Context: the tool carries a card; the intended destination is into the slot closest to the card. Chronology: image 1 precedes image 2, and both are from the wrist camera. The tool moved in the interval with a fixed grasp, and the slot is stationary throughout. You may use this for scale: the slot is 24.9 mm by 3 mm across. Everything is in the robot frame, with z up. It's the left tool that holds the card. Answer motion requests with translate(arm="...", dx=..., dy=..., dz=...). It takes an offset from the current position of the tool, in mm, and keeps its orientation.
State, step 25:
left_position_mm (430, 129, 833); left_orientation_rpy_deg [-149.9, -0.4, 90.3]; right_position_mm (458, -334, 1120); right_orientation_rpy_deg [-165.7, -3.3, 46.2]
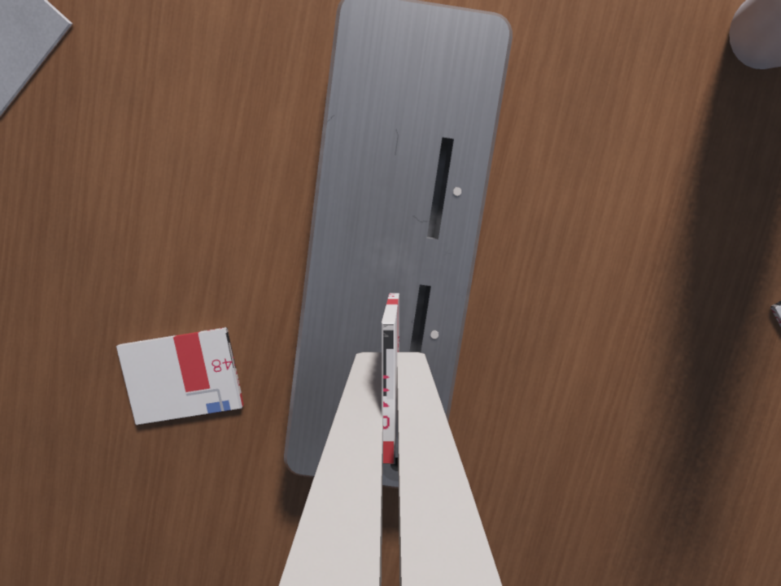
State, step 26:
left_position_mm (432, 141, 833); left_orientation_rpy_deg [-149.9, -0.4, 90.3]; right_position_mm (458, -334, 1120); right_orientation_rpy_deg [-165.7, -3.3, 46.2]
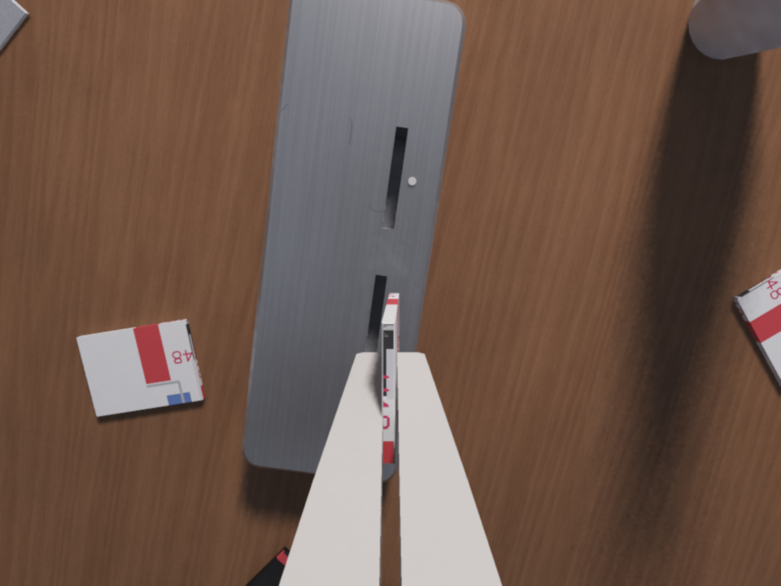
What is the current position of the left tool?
(432, 141, 833)

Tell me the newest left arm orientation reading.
[-149.9, -0.4, 90.3]
